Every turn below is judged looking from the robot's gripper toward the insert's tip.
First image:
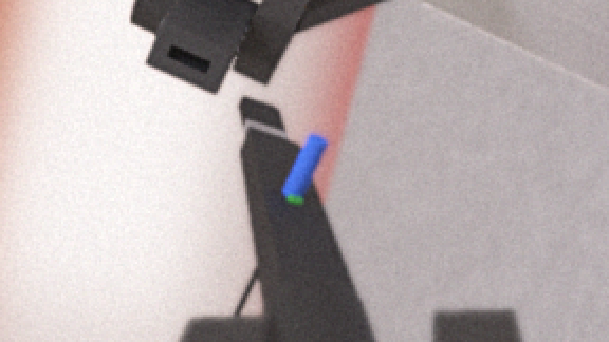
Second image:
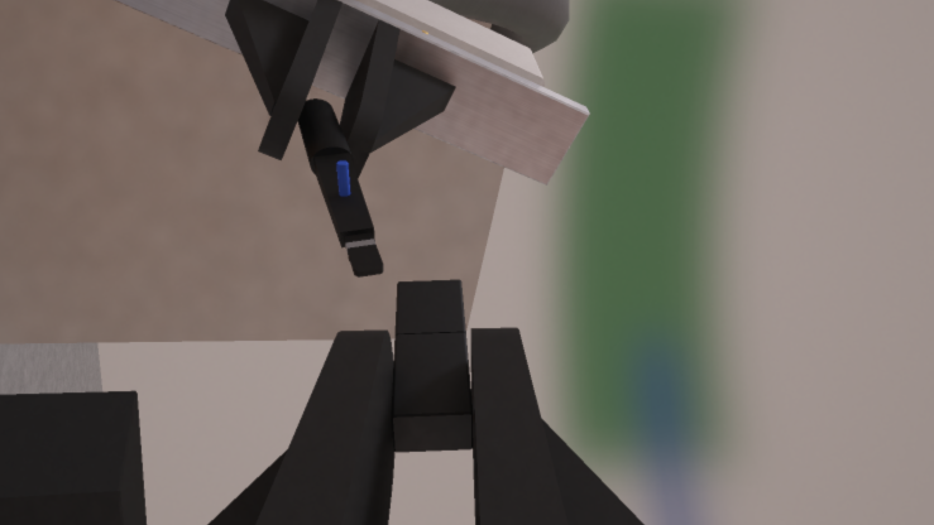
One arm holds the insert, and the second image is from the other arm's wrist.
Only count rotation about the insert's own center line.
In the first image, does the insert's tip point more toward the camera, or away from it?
away

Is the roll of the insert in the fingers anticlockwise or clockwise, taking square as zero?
clockwise
